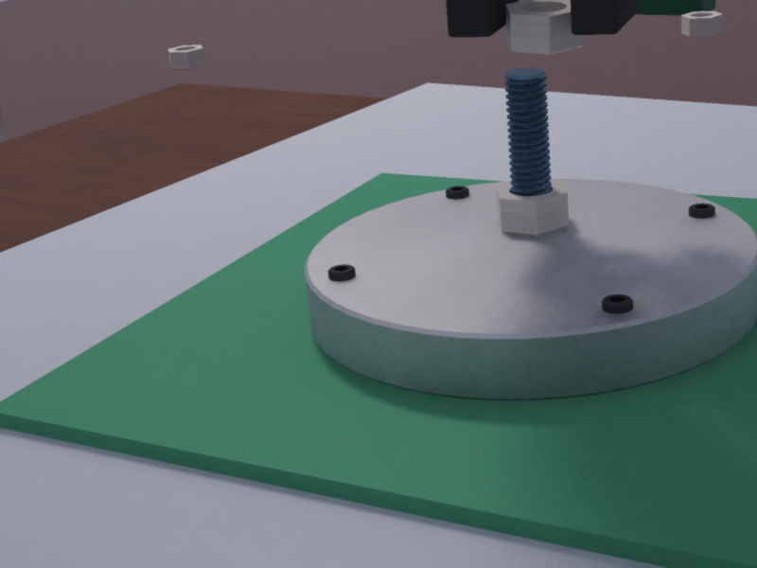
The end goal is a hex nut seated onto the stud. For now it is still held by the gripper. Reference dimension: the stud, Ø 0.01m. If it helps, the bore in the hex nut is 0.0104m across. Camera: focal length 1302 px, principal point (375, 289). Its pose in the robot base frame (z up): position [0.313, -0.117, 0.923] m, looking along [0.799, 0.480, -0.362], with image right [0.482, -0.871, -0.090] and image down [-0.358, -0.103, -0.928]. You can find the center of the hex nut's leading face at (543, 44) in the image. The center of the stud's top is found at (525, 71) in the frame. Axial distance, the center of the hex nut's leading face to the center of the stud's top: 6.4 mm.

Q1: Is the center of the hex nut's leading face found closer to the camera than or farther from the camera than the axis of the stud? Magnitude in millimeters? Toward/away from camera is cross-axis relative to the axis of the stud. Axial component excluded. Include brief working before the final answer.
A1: Lower end at (543, 44), stud at (525, 71)
Gap along the axis ≈ 6.4 mm
Pushed straight on, it lands at (545, 71)
Its miss has a component of 1.3 px closer to the camera
Scale that way ≈ 0.94 px/mm
Offset = 1.3 / 0.94 = 1.4 mm
Final answer: Closer, 1.4 mm

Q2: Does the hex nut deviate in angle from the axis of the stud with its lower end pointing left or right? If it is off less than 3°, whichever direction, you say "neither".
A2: neither

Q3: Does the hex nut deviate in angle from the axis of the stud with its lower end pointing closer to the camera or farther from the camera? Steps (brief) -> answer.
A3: If it were straight, the hex nut would be seen about 79° from end-on
It's seen about 75° from end-on
Its tail end leans 79 - 75 = 4° closer to the camera, so its lower end points farther from the camera
Final answer: Farther

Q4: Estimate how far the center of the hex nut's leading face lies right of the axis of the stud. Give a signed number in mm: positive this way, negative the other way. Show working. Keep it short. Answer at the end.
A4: Lower end at (543, 44), stud at (525, 71)
Gap along the axis ≈ 6.4 mm
Pushed straight on, it lands at (545, 71)
Its miss has a component of 19.7 px right
Scale that way ≈ 4.4 px/mm
Offset = 19.7 / 4.4 = 4.5 mm
Final answer: 4.5

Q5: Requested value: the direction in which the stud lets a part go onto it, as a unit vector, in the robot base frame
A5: [0.00, 0.00, -1.00]

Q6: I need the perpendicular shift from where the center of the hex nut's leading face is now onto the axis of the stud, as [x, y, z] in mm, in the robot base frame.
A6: [-0.4, 4.7, 0.0]

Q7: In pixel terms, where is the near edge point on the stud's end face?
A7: (525, 76)

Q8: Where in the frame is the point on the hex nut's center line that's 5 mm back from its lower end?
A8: (543, 22)

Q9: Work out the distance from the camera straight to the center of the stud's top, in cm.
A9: 30.6 cm
